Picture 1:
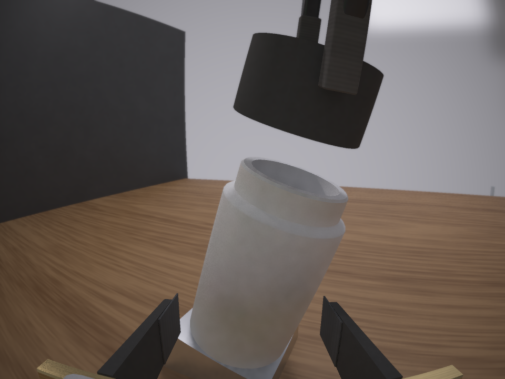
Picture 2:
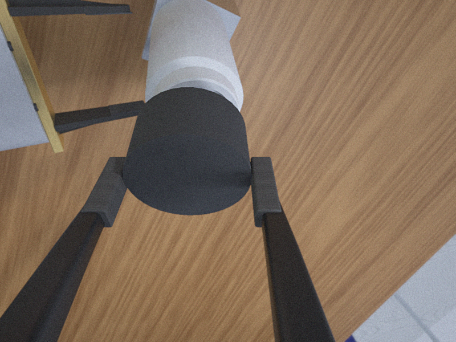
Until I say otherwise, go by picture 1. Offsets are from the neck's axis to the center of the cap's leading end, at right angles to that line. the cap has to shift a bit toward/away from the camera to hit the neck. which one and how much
away, 5 mm
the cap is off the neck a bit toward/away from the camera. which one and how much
toward, 5 mm
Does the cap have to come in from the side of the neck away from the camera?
No
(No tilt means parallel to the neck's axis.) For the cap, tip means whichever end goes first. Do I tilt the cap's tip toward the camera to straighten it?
Yes.
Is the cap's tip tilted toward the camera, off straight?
No.
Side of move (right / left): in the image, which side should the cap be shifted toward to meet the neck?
Right
